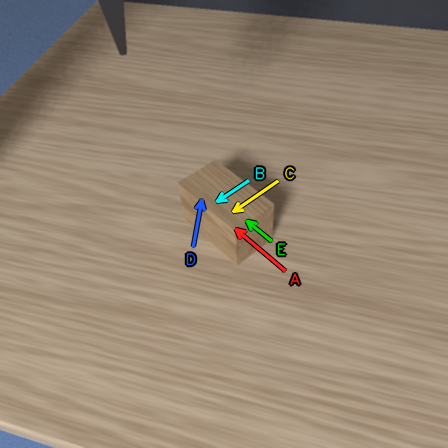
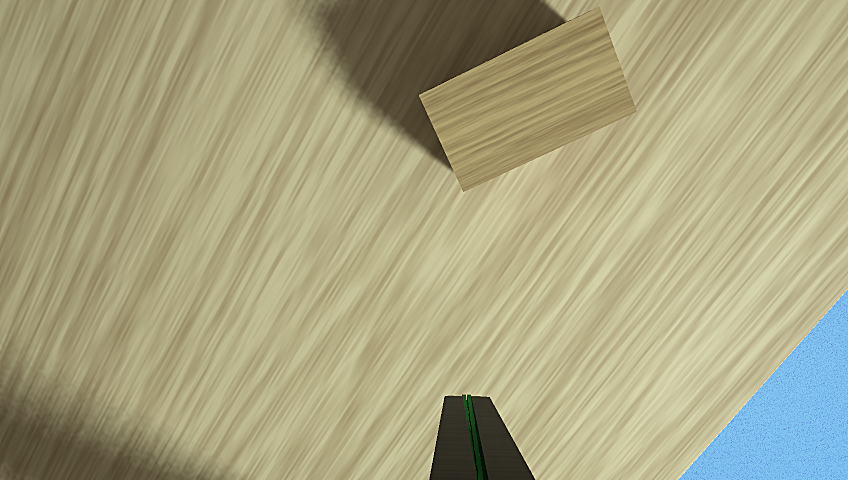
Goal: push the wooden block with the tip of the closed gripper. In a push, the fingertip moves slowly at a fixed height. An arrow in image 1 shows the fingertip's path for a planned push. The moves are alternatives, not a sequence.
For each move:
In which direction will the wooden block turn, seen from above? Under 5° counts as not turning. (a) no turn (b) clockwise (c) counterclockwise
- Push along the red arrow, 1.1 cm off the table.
a
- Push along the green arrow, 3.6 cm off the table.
a
